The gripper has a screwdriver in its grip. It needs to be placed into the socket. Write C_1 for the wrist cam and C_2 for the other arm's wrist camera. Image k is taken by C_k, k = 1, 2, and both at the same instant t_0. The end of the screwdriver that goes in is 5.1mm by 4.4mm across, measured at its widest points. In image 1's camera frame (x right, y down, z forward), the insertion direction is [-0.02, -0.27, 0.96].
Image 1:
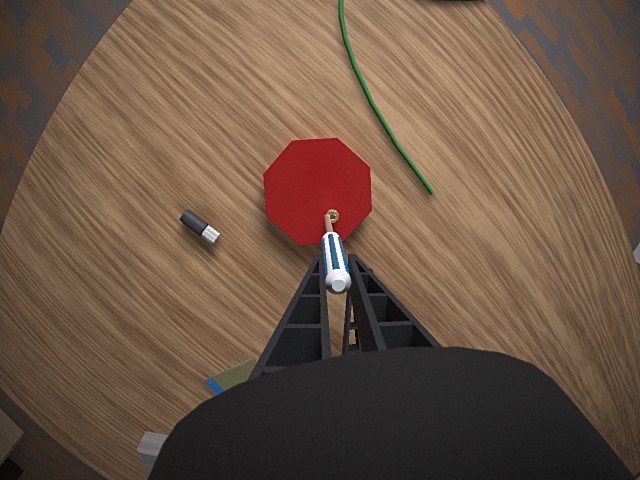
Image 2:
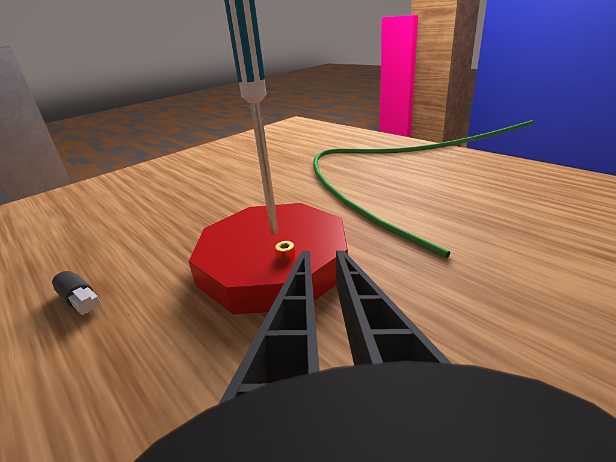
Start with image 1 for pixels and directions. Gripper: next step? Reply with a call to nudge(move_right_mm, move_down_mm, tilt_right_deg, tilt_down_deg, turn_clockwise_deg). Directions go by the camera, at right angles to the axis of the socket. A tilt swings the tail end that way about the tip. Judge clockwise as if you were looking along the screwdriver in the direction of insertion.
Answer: nudge(5.1, 1.9, 0, 0, 19)
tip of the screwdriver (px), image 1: (327, 216)
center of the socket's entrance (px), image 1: (332, 216)
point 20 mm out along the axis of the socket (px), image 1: (333, 221)
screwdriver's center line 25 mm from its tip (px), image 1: (328, 222)
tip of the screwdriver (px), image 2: (274, 233)
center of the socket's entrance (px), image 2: (284, 245)
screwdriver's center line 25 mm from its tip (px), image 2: (268, 194)
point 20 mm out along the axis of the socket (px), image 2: (280, 215)
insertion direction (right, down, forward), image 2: [0.08, 0.85, 0.52]
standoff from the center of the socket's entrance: 8 mm
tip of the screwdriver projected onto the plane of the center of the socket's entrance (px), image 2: (276, 244)
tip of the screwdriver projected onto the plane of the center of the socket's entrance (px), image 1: (326, 214)
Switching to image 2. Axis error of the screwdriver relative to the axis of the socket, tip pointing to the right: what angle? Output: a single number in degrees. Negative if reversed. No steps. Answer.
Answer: 0
